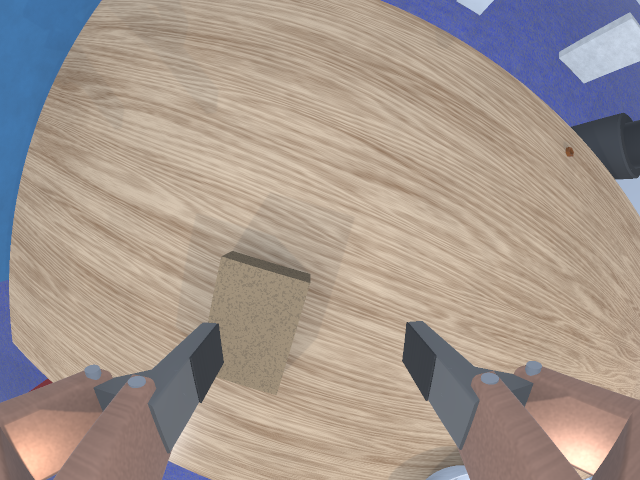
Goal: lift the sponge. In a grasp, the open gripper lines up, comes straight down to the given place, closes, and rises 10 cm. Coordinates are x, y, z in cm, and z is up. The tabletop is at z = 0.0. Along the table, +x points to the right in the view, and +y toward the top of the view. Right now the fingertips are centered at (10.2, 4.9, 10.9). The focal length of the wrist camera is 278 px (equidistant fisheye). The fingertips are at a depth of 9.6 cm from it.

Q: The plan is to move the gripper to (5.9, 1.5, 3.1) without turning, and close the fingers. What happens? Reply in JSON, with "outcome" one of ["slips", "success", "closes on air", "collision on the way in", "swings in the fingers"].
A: {"outcome": "closes on air"}

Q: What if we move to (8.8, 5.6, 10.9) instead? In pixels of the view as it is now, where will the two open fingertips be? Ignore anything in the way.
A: (186, 324) and (370, 327)

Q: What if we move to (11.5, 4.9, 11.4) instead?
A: (254, 352) and (441, 344)

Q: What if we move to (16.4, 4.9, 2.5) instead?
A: (354, 286) and (448, 282)

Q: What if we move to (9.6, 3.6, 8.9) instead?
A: (225, 349) and (376, 349)

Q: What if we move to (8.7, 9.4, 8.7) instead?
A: (199, 222) and (360, 220)

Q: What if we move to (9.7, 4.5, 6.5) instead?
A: (238, 313) and (369, 313)

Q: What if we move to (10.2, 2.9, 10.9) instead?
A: (228, 387) and (398, 385)

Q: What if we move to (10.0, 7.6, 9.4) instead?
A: (221, 266) and (392, 265)
